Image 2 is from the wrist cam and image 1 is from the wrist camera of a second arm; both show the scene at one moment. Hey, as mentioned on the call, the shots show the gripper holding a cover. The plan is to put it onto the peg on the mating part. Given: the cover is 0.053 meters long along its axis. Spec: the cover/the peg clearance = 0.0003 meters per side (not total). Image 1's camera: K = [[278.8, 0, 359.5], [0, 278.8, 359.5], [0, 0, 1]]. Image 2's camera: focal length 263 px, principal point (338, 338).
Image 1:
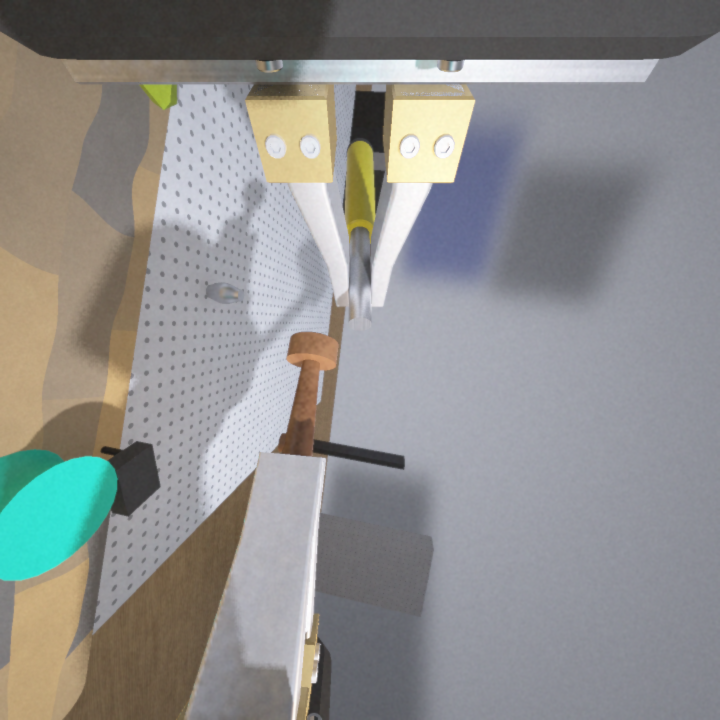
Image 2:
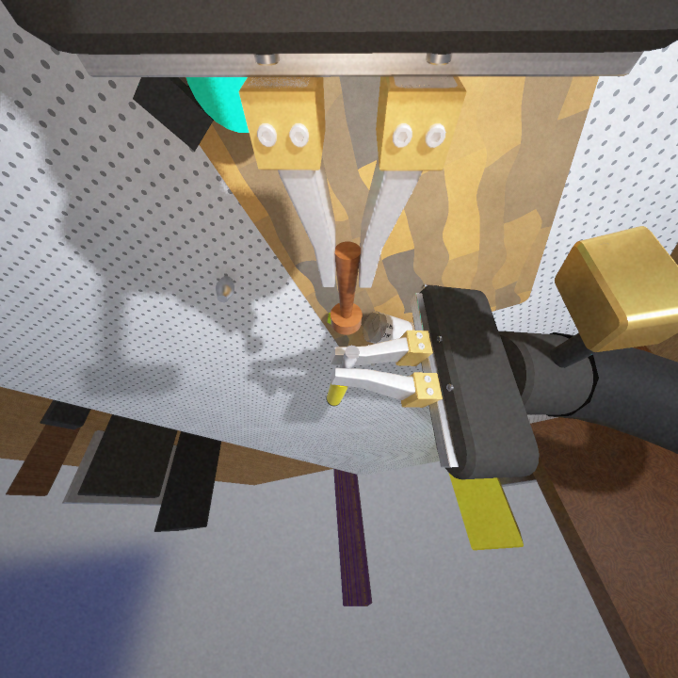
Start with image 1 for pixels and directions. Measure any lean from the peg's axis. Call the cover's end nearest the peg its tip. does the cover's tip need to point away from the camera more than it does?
yes

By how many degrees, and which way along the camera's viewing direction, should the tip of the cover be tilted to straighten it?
7.3° away from the camera

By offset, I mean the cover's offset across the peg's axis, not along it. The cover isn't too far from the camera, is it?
Yes, it is.

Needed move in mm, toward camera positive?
5.3 mm

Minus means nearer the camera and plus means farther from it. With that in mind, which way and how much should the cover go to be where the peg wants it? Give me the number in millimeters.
-5.3 mm

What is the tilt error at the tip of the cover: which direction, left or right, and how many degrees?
Right, 4.4°

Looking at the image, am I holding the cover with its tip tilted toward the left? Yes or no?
No

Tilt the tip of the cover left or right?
Left

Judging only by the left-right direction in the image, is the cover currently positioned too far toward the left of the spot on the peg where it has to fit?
Yes

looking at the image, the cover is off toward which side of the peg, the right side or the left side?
the left side

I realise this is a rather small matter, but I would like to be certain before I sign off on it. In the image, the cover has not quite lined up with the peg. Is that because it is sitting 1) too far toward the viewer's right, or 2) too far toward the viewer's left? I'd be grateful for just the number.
2
